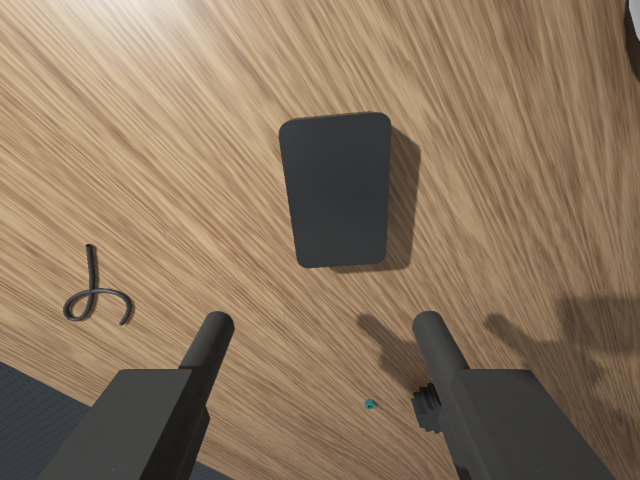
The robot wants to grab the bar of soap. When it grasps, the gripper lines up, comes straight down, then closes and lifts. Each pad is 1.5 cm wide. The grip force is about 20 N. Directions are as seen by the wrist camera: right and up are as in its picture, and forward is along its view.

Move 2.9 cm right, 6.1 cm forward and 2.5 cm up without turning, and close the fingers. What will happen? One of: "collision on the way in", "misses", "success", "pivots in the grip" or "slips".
collision on the way in
